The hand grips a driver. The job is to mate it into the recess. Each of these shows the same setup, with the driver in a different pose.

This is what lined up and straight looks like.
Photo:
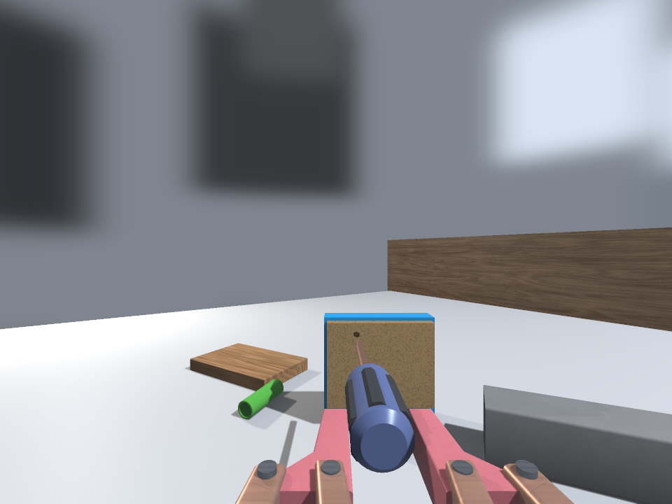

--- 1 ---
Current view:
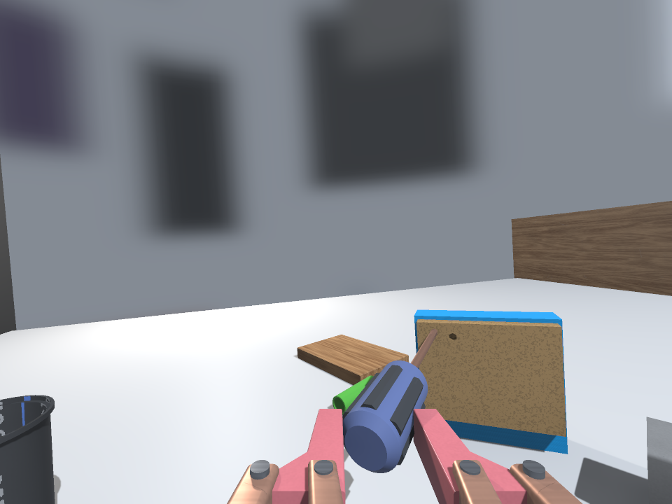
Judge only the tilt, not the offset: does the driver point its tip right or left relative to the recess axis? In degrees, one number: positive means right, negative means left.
+7
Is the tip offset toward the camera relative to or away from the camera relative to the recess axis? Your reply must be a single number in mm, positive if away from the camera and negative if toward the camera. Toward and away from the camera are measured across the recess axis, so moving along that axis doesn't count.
-1.7
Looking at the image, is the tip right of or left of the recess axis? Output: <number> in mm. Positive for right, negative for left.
-10.6
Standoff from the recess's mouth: 2.0 mm

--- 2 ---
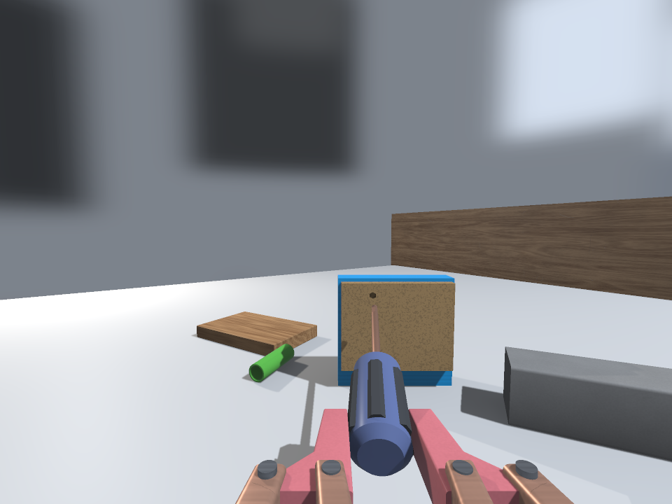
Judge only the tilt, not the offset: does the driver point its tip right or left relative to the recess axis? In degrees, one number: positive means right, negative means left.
+6
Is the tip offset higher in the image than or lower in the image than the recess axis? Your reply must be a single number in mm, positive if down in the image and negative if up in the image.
+5.1
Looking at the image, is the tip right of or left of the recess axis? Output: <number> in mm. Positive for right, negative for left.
-0.1
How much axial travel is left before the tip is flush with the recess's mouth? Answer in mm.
Can't tell exactly when looking along the axis: probably 7 to 29 mm. A side view would settle it.

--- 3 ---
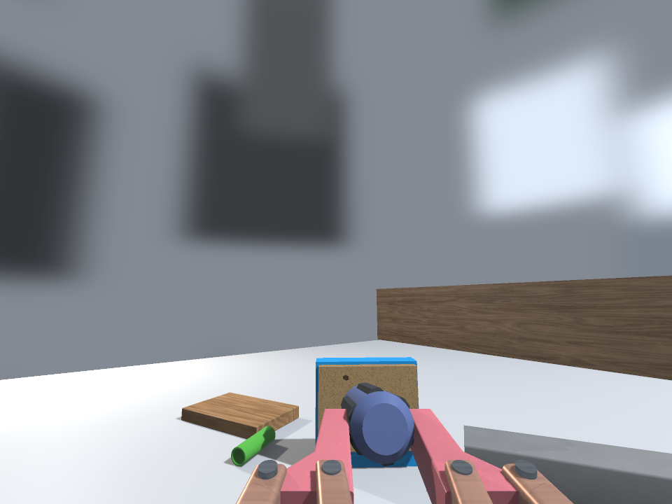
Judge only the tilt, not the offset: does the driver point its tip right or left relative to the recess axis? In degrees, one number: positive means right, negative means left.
-2
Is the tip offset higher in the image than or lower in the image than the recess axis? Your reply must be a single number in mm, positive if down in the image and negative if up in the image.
+0.4
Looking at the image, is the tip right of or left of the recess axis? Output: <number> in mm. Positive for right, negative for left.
-1.1
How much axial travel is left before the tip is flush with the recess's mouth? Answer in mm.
Can't tell exactly when looking along the axis: probably 36 to 63 mm. A side view would settle it.

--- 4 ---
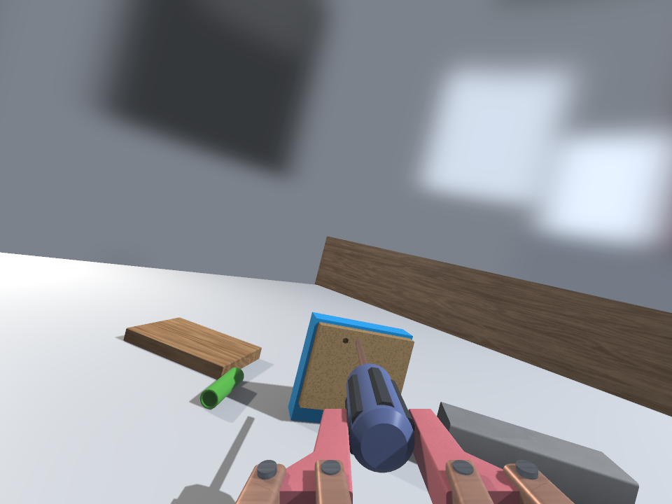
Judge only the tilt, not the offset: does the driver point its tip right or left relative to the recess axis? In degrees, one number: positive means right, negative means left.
+15
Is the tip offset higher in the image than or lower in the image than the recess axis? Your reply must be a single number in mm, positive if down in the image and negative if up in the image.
-7.5
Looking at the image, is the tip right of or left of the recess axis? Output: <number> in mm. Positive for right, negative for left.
+1.5
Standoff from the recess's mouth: 23.3 mm

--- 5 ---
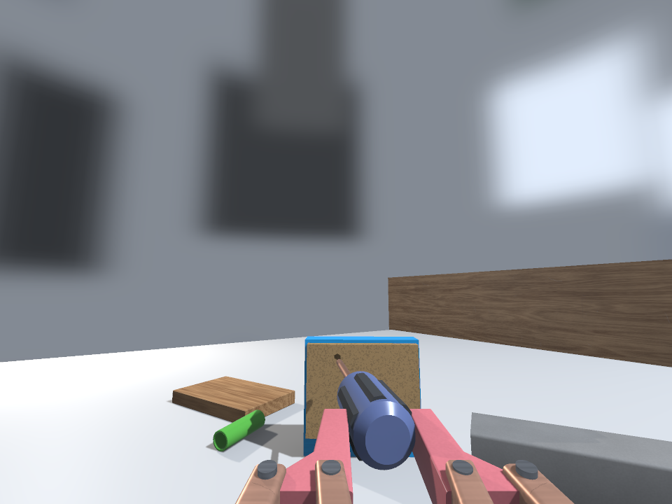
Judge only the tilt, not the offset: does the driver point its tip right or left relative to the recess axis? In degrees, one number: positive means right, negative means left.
-8
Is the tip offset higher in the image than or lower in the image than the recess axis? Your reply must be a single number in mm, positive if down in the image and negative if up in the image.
+0.6
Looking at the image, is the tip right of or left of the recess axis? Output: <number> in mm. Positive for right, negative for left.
+1.2
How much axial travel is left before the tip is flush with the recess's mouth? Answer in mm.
Can't tell exactly when looking along the axis: probably 7 to 30 mm. A side view would settle it.

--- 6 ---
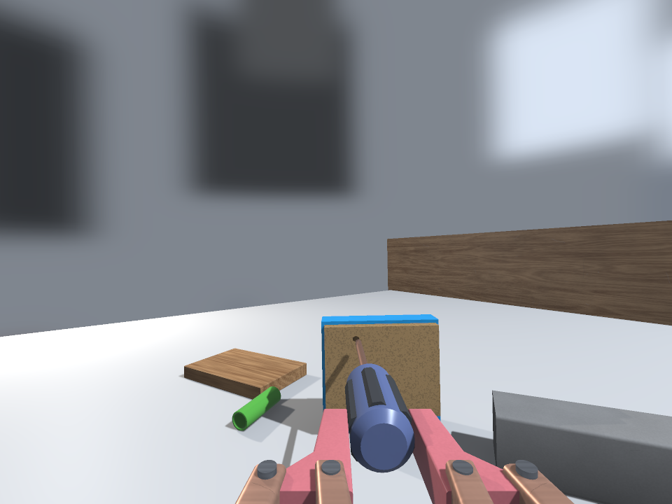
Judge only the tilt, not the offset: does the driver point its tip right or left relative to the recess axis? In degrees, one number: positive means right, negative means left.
0
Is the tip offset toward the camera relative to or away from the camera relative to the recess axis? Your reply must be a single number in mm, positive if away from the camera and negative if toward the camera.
+0.7
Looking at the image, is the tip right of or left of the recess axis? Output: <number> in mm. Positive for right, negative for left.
+1.0
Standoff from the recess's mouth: 4.7 mm

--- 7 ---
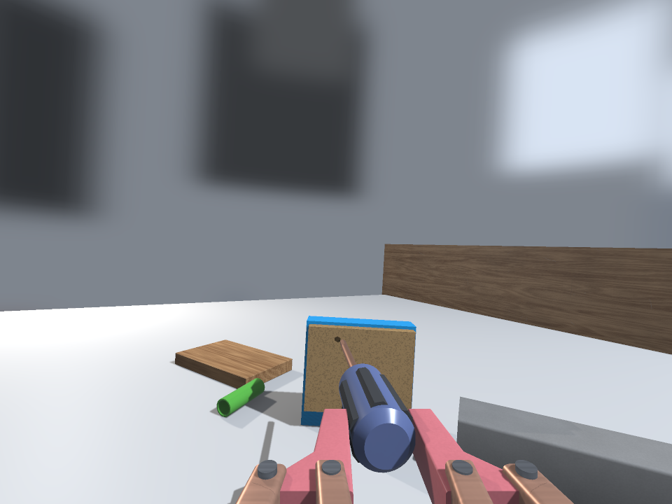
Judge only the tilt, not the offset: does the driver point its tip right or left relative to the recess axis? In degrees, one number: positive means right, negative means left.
-6
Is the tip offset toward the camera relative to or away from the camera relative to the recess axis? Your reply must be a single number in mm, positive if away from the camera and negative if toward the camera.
-3.7
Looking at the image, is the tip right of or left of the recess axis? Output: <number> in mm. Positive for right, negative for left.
+3.5
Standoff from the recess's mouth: 19.6 mm
